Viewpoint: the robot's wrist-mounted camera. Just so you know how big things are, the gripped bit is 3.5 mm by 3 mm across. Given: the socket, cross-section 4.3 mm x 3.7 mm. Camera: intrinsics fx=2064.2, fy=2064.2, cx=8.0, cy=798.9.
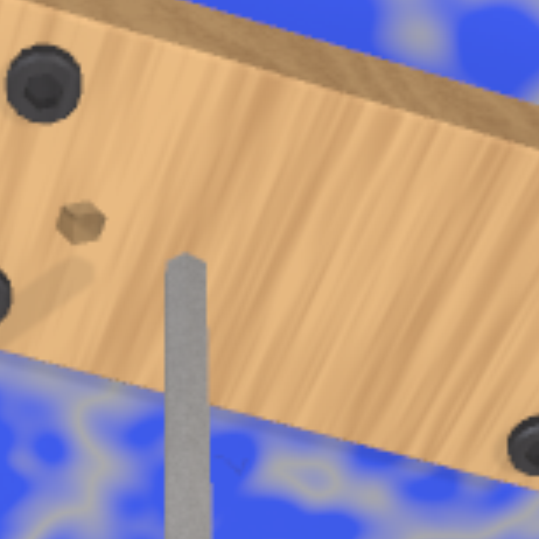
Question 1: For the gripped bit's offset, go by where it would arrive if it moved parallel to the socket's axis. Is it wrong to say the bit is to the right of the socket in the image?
No

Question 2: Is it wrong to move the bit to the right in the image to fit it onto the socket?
Yes

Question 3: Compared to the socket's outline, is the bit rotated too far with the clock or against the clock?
against

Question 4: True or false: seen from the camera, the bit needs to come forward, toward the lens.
False

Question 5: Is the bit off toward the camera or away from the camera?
toward the camera

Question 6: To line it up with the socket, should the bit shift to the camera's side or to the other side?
the other side
